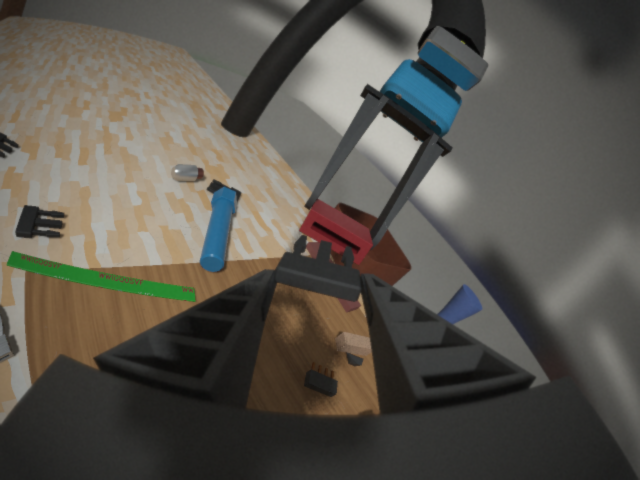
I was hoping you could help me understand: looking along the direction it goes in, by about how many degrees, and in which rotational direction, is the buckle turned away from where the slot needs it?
17° counterclockwise
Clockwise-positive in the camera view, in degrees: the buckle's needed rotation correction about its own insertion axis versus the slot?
17°
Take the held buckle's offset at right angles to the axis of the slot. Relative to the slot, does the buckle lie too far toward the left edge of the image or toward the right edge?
It lies too far toward the left edge.
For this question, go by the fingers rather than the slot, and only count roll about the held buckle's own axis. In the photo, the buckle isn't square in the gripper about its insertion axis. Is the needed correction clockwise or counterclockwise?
Counterclockwise
